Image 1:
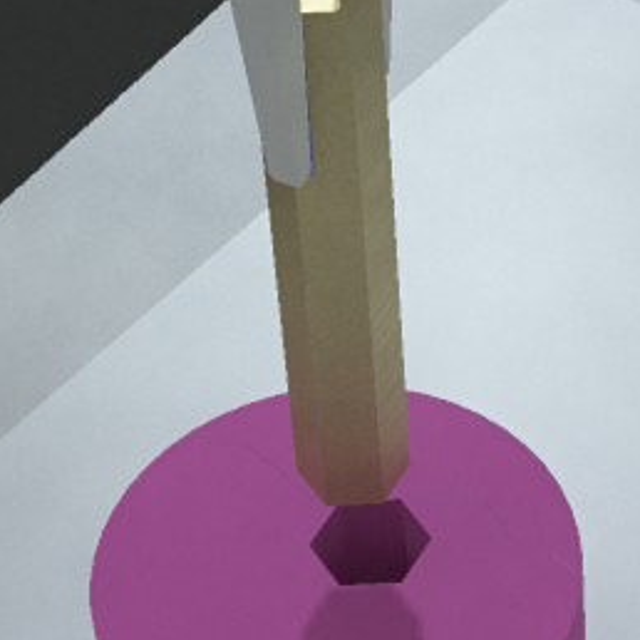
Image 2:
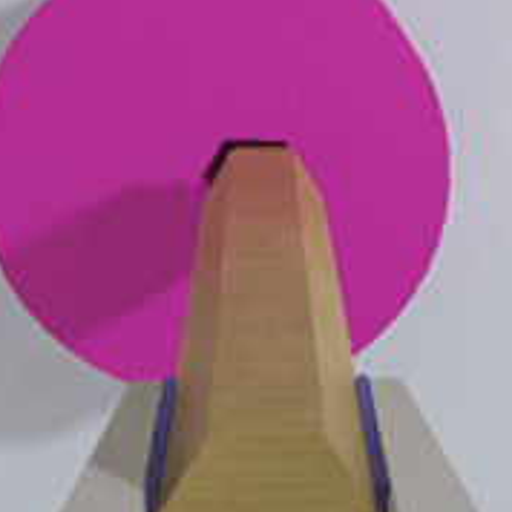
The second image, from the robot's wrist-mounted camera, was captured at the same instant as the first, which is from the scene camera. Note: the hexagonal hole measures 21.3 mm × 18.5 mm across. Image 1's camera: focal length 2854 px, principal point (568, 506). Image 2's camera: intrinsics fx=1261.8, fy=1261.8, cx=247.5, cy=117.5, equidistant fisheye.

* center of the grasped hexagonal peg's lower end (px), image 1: (353, 467)
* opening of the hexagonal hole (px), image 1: (370, 541)
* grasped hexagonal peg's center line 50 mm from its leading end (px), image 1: (335, 253)
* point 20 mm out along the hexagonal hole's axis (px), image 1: (360, 466)
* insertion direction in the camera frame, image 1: [0.03, 0.63, 0.77]
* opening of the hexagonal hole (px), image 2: (253, 191)
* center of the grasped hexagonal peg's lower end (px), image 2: (263, 198)
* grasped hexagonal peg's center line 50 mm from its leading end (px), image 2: (264, 303)
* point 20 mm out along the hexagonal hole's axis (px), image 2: (248, 222)
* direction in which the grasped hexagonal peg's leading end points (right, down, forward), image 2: [0.01, -0.20, 0.98]
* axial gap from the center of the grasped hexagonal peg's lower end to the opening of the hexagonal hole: 16 mm
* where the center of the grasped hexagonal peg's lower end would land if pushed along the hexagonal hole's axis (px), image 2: (266, 175)
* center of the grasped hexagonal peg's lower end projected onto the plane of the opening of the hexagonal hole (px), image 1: (361, 527)
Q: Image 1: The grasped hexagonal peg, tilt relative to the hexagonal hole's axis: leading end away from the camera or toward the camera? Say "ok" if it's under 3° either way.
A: ok
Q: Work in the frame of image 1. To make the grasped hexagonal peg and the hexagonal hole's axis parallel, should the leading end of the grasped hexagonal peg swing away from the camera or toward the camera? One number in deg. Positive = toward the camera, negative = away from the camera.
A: -1
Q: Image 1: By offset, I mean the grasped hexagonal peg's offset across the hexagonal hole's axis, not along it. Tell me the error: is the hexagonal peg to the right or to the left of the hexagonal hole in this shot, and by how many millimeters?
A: To the left, 1 millimeter
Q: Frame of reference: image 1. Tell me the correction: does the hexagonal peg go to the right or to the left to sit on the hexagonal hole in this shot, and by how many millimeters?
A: To the right, 1 millimeter
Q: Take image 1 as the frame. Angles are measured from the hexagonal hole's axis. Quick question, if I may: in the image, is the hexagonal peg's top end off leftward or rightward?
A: It is off 2° rightward.
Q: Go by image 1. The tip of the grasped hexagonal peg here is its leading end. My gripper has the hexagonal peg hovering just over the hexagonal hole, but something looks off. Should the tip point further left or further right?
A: Further right.
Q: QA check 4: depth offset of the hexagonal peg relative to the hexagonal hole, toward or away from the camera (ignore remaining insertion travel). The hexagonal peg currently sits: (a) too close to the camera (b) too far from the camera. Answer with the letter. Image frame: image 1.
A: b
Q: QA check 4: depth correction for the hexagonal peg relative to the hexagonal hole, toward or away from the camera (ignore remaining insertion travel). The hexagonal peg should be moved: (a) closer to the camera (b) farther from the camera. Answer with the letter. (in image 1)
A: a
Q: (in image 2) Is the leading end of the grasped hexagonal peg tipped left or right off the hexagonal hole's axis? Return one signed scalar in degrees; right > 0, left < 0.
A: -2
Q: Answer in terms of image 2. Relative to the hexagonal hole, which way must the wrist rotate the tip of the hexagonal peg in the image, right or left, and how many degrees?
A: Right, 2 degrees
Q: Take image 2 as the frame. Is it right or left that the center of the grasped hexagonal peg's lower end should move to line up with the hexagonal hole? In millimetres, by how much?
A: left, 2 mm
